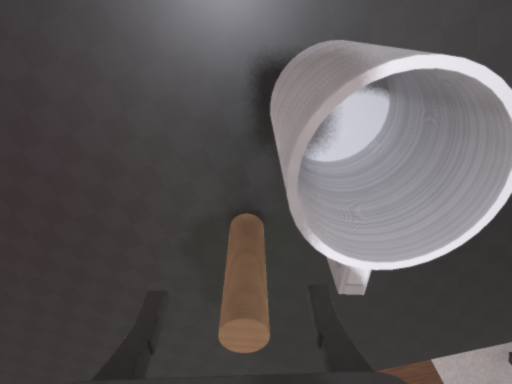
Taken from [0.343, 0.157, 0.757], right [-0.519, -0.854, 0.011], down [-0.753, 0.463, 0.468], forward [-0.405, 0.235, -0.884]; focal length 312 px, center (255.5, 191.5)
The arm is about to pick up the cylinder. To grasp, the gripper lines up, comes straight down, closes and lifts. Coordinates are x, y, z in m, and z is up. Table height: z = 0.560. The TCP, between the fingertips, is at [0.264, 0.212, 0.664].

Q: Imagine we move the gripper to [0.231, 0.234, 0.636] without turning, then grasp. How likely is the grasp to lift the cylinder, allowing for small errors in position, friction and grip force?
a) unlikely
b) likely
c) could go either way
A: b

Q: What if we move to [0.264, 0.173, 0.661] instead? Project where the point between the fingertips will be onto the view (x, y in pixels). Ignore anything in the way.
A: [322, 248]

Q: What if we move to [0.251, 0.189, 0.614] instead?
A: [290, 224]
